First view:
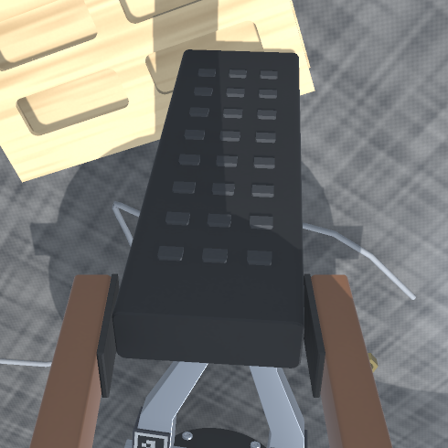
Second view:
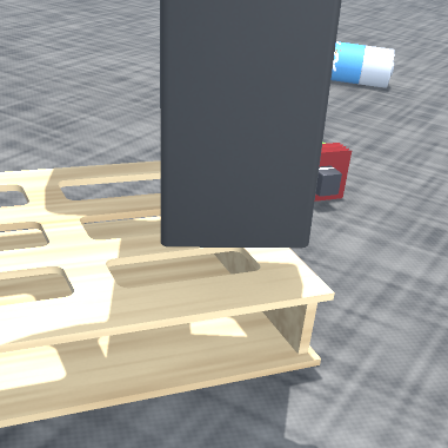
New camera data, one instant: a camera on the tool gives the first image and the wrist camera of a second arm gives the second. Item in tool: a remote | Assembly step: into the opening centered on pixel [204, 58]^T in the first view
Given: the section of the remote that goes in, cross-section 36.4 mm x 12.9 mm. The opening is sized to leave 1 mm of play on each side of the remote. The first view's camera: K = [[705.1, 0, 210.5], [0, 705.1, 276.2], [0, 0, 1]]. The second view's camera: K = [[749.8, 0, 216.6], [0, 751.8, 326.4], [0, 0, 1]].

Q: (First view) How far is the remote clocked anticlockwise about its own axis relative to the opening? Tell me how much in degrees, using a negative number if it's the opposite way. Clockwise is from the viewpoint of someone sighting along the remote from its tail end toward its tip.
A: -20

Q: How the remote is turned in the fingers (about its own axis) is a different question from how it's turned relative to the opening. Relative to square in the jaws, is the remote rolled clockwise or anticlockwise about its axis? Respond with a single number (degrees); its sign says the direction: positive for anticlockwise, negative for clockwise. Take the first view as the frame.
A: 0

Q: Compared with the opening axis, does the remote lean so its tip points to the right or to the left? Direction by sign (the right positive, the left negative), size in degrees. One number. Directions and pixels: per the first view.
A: 3

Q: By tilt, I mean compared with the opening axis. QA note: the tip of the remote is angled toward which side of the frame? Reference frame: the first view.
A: Right

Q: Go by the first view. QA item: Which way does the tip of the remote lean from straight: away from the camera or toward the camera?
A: The tip leans 3° toward the camera.

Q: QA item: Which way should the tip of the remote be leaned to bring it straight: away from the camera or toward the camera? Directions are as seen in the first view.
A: The tip should be leaned 3° away from the camera.
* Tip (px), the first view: [240, 70]
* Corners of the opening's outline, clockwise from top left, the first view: [142, 56], [253, 18], [267, 61], [159, 96]
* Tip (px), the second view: [233, 234]
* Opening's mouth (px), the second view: [184, 264]
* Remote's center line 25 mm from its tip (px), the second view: [239, 139]
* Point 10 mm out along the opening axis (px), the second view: [186, 229]
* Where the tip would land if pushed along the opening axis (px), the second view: [229, 267]
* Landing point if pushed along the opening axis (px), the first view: [240, 59]

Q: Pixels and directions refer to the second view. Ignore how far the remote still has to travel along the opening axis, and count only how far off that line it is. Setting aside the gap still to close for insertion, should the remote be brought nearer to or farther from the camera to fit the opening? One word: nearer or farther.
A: nearer
